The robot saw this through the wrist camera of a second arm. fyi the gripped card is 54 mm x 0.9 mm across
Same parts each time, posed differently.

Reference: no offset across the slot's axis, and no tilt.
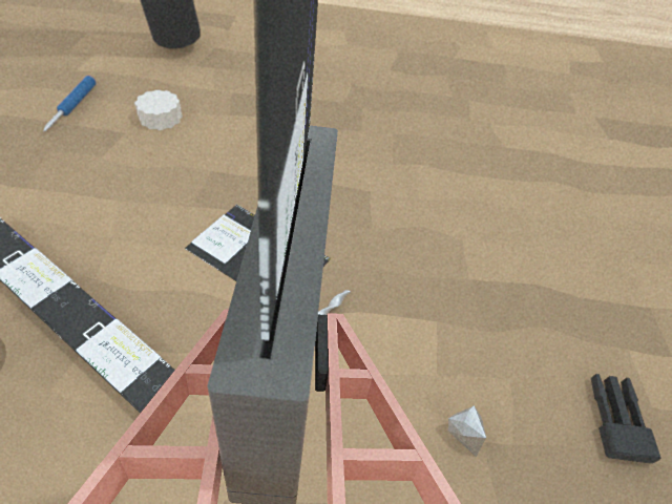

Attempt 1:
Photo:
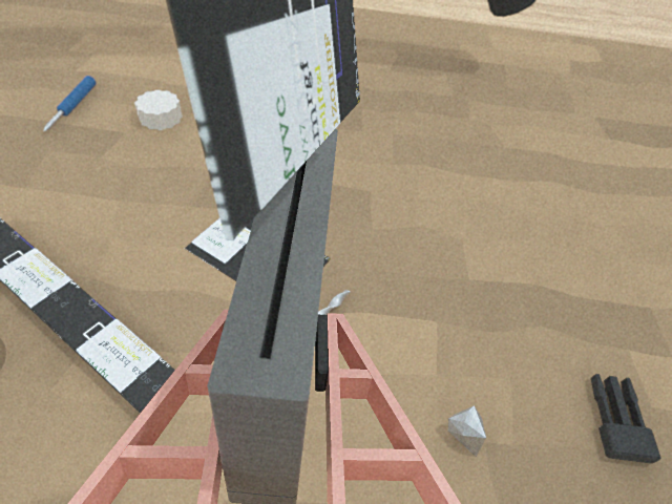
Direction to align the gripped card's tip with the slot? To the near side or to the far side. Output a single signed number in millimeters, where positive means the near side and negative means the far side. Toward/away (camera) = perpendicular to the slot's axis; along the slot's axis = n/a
-2.2
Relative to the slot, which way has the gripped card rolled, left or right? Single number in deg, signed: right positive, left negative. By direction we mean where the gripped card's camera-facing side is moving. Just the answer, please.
-13
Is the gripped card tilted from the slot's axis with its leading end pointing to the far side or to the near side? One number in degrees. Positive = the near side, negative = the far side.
15
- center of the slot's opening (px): (290, 222)

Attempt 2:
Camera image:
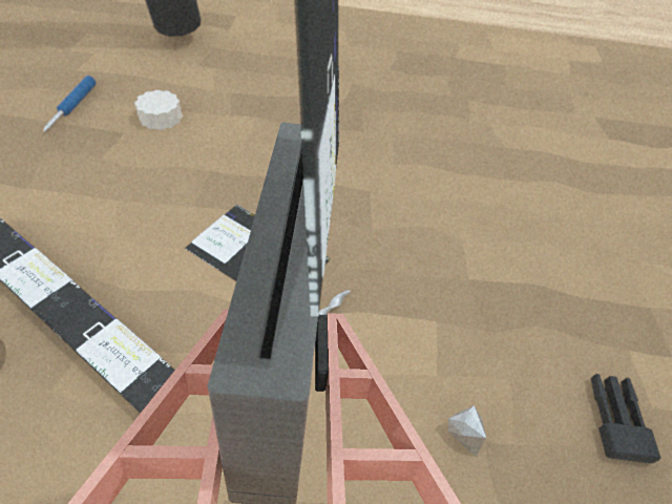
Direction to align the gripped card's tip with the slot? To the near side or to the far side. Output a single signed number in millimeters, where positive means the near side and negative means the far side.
-0.9
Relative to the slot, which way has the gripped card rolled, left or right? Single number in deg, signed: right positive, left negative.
0
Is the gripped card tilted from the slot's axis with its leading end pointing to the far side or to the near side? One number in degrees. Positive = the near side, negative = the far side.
10
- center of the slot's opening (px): (290, 222)

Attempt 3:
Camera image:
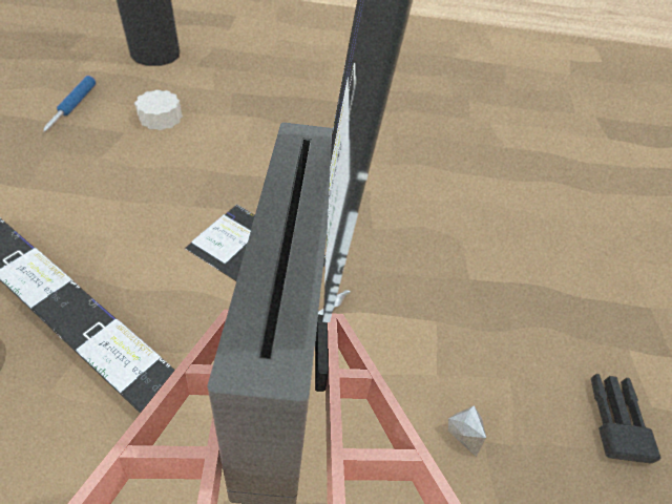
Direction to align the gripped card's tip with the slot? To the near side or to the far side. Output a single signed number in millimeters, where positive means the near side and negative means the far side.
2.2
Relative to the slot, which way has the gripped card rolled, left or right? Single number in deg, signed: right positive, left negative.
2
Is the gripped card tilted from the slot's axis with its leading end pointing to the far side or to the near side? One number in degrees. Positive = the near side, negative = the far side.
4
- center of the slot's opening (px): (290, 222)

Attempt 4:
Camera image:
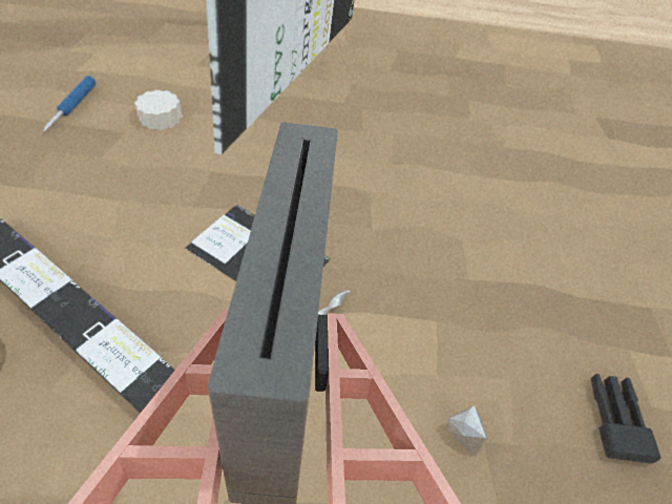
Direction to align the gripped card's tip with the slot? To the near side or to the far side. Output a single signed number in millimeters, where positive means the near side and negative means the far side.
12.2
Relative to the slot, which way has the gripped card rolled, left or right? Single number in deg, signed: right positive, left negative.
-15
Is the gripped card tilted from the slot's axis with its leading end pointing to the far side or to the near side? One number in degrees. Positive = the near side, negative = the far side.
0
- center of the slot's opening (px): (290, 222)

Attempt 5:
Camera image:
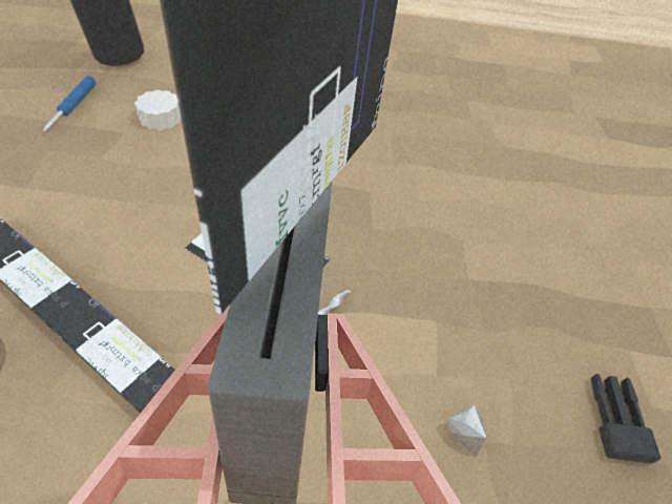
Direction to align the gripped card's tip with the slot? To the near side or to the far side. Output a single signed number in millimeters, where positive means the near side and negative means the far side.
2.7
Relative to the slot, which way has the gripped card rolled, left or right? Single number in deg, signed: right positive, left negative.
-23
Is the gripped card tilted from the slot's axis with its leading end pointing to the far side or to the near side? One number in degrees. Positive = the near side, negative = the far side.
-4
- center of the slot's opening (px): (290, 222)

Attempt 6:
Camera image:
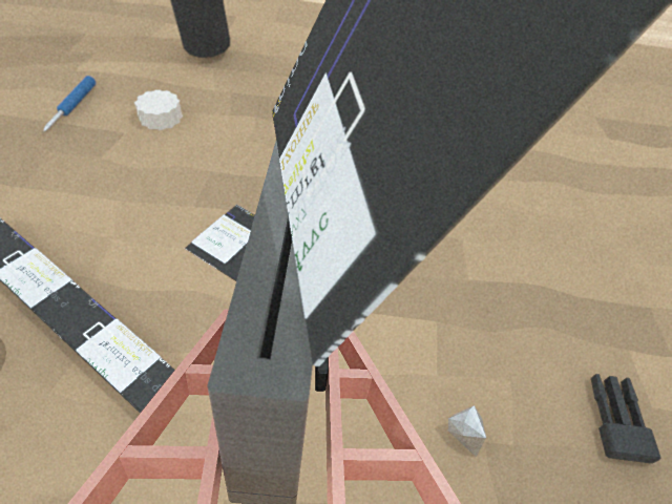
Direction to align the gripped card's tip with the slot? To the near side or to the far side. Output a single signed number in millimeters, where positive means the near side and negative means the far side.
-3.6
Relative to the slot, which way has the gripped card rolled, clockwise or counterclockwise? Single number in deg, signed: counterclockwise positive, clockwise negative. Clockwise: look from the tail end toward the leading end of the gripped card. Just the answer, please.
15
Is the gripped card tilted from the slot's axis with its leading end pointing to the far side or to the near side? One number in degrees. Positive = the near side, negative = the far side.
-2
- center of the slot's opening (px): (290, 222)

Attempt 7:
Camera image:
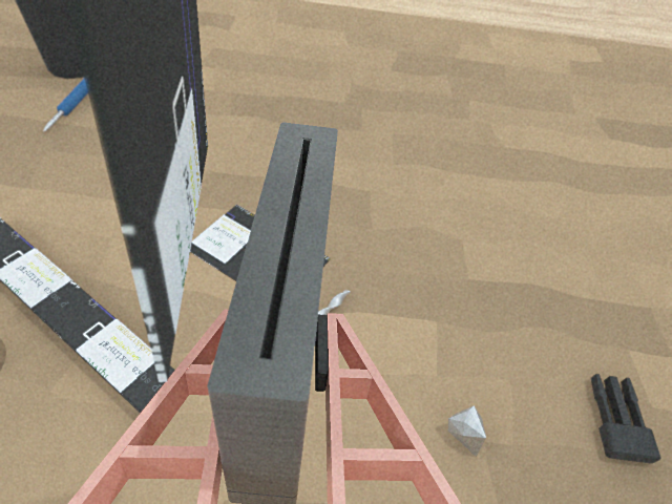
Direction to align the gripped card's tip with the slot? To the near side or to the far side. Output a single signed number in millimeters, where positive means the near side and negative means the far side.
-4.6
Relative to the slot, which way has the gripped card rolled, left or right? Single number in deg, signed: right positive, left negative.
10
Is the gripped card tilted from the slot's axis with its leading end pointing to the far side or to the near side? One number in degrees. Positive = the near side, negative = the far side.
4
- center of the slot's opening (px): (290, 222)
